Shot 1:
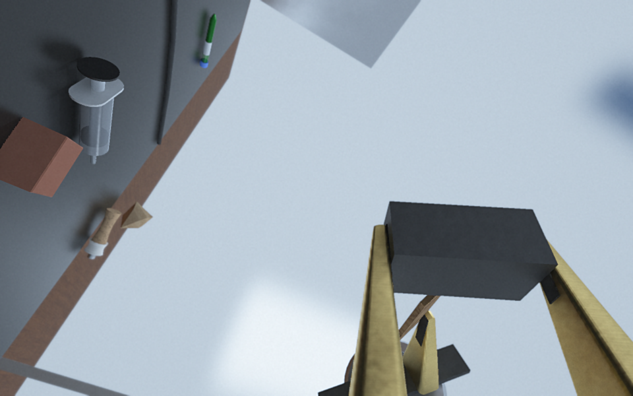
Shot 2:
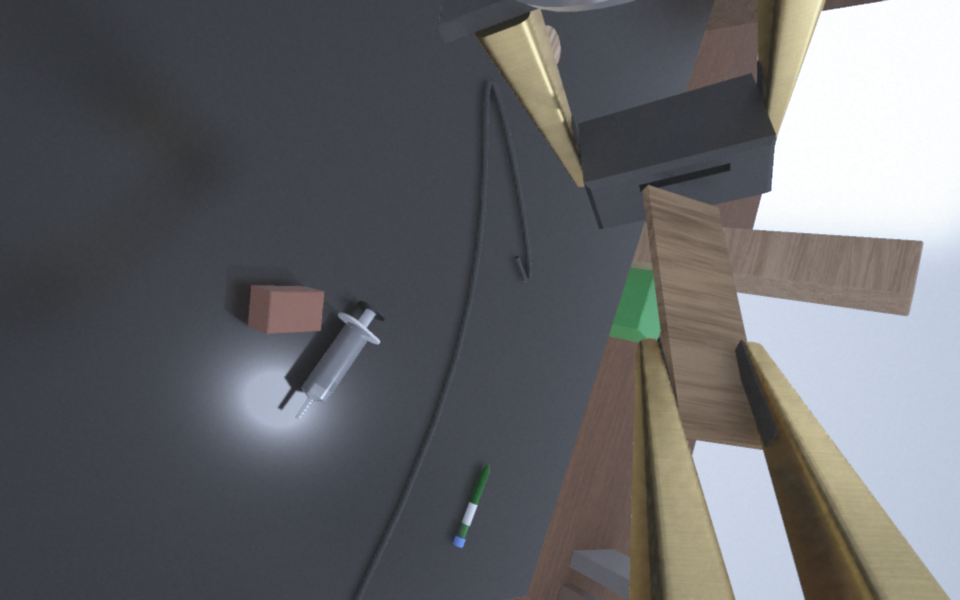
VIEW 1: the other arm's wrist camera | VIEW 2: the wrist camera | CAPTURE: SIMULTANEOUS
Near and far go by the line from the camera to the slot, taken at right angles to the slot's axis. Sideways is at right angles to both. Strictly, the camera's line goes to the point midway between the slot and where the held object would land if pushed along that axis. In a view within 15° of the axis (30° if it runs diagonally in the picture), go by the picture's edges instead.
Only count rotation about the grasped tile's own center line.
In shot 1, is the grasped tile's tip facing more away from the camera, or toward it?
Toward

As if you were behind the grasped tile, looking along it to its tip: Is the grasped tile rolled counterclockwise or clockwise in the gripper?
Clockwise

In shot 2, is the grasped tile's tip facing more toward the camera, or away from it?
Away

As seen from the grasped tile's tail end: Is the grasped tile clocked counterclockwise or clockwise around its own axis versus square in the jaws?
Clockwise

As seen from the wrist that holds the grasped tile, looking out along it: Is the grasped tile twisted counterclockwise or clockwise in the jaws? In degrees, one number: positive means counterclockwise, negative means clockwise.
-22
